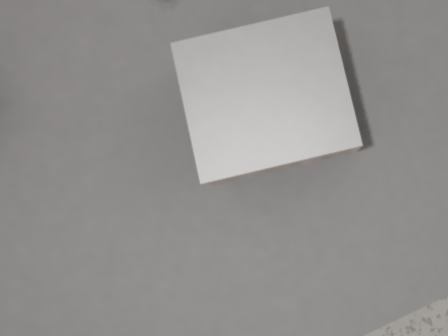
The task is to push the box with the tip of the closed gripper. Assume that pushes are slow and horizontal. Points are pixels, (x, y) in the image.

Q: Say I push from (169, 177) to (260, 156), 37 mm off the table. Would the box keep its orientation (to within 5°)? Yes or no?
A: No
